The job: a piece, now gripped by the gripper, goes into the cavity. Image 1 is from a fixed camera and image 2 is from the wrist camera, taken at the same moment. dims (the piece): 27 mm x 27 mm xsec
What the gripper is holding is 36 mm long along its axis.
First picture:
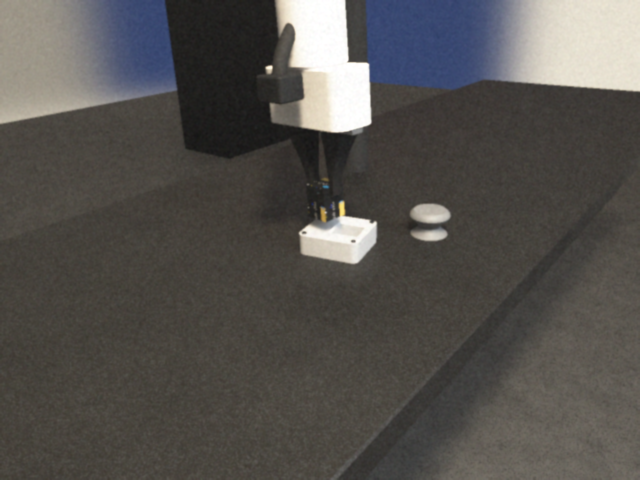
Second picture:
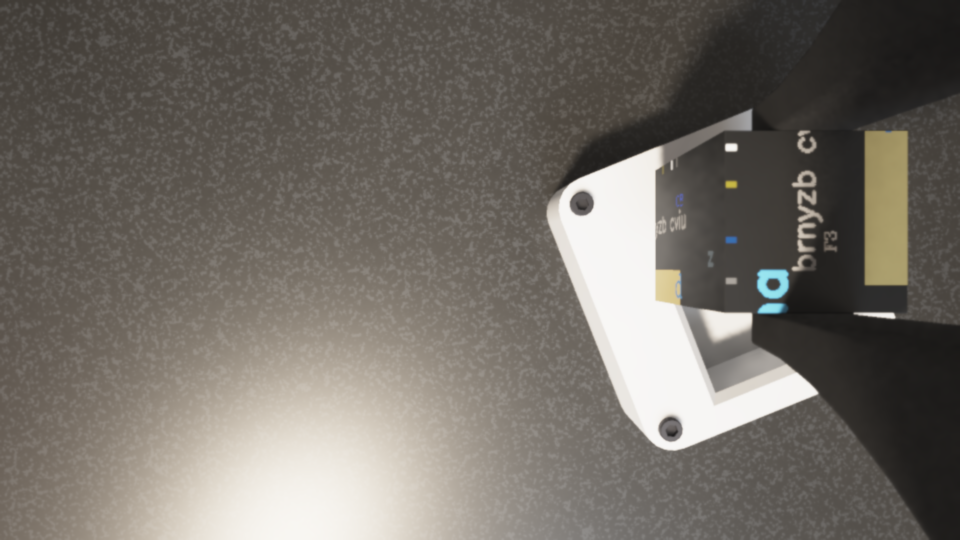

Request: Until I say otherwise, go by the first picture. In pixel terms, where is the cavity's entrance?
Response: (348, 228)

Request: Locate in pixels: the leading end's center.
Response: (326, 215)

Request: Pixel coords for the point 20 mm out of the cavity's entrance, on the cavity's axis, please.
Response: (348, 211)

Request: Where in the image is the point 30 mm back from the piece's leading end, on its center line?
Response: (324, 189)

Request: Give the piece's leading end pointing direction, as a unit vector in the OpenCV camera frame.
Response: [0.08, 0.91, 0.40]

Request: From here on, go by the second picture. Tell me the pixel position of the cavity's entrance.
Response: (754, 314)

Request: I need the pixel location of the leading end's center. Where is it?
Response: (720, 235)

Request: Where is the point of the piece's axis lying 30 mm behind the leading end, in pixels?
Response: (795, 224)

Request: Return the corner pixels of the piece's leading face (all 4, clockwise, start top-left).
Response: (655, 170), (785, 170), (785, 301), (655, 301)

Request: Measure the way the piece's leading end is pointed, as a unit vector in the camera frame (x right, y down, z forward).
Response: [0.00, 0.00, 1.00]

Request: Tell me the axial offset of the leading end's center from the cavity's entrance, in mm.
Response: 14.3 mm

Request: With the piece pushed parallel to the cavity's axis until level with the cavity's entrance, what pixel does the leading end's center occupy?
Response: (694, 236)

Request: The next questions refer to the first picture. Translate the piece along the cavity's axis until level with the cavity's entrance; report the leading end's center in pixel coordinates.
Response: (326, 228)

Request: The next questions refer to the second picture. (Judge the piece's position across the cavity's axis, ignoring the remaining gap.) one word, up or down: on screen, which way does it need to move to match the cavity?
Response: down

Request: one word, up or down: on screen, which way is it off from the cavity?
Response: up

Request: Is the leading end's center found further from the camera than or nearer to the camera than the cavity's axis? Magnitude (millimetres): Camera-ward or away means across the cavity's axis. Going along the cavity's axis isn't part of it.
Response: Nearer, 16.6 mm

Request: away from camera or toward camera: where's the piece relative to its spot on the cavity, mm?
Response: toward camera, 16.6 mm

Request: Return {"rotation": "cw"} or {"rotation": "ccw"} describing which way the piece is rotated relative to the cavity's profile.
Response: {"rotation": "cw"}

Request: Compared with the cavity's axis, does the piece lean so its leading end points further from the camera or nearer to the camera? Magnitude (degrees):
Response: Further, 1.4 degrees

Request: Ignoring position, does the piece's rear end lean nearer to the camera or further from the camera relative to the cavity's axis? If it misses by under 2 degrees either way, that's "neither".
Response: neither

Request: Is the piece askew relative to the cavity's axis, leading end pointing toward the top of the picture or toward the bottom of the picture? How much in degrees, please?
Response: Down, 2.6 degrees

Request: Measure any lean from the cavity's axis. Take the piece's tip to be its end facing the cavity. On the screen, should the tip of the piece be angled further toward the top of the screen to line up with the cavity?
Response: Yes
